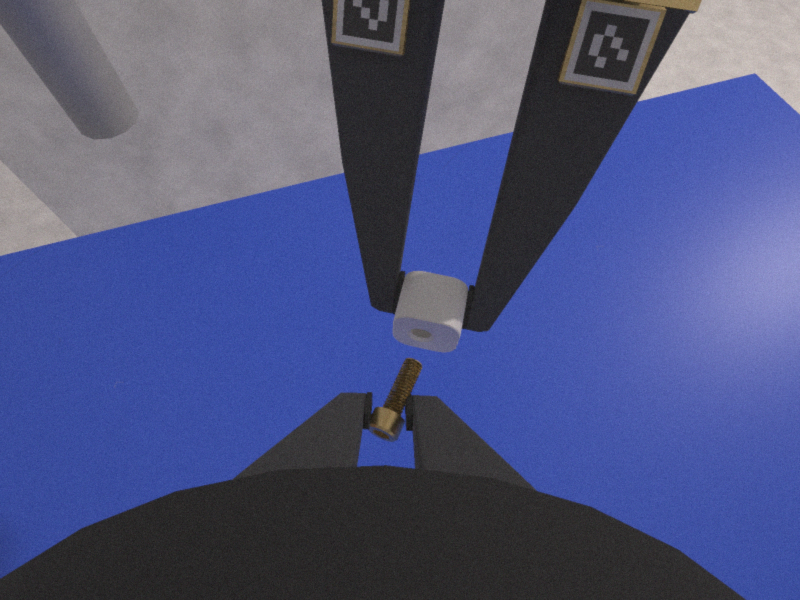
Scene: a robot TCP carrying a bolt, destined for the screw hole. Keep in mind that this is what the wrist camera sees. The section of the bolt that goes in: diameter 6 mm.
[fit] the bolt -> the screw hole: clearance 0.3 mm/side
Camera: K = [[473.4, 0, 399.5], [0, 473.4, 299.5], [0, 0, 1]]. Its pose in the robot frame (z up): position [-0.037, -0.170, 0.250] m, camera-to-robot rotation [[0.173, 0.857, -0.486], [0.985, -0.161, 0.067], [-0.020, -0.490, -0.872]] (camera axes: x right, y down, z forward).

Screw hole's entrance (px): [420, 335]
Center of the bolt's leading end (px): [413, 363]
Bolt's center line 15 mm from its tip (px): [393, 407]
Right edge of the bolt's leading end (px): [422, 366]
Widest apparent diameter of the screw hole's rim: 21 px
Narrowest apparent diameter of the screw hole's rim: 9 px
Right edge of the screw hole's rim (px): [430, 337]
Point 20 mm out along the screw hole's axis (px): [407, 395]
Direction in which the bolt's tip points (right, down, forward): [0.40, -0.76, 0.51]
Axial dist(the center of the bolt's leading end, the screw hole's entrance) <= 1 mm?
No
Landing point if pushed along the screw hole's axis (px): [421, 329]
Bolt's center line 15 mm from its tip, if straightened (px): [403, 411]
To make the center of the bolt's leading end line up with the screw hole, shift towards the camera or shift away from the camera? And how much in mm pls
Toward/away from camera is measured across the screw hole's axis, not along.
4.1 mm away
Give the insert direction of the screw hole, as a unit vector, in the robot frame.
[-0.92, 0.38, -0.04]
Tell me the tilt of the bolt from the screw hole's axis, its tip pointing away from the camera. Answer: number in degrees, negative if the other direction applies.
2
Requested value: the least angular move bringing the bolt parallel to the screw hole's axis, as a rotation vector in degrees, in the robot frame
[1, 3, 11]
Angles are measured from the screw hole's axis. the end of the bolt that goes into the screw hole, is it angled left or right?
right
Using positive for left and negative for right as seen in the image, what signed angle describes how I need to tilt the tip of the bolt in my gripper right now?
11°
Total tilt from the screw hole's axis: 11°
